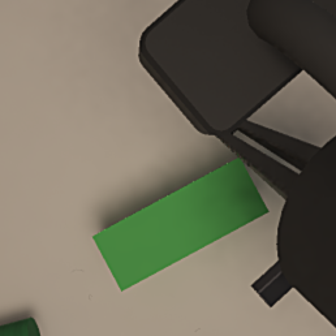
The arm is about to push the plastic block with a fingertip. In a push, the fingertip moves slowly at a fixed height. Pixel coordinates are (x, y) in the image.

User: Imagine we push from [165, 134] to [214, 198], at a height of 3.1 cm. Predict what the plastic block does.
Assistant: It slides, and turns clockwise by about 25° (seen from above).
